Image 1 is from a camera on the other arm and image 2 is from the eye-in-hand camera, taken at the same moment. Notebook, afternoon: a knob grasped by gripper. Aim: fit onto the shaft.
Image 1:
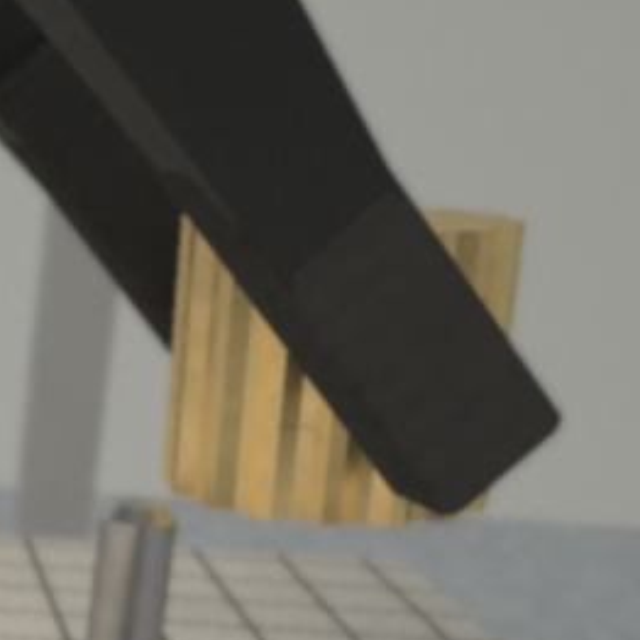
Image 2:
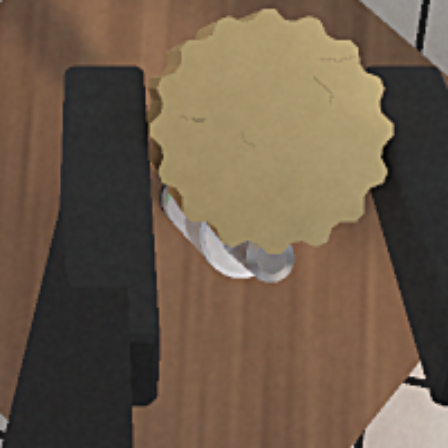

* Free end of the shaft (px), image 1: (140, 503)
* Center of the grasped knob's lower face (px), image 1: (321, 488)
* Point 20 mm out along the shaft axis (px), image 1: (177, 207)
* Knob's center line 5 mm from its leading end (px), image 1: (329, 419)
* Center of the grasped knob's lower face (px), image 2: (242, 121)
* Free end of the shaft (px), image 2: (271, 258)
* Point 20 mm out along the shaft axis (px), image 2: (308, 283)
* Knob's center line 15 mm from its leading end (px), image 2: (264, 128)
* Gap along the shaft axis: 0.7 mm
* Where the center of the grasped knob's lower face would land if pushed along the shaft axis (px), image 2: (241, 122)
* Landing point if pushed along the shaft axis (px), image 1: (320, 498)

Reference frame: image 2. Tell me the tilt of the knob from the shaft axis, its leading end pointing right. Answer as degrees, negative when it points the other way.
0

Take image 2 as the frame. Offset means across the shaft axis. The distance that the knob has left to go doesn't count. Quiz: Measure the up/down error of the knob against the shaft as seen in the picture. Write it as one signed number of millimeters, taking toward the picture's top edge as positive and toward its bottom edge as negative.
+14.5 mm

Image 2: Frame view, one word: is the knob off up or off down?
up

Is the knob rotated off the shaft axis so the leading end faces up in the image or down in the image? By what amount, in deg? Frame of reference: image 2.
Up, 3 degrees

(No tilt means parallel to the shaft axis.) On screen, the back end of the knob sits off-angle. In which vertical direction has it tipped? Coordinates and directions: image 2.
Down

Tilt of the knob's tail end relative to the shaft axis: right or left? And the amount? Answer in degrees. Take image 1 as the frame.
Left, 3 degrees

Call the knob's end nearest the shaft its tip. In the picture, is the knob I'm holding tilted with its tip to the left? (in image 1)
No
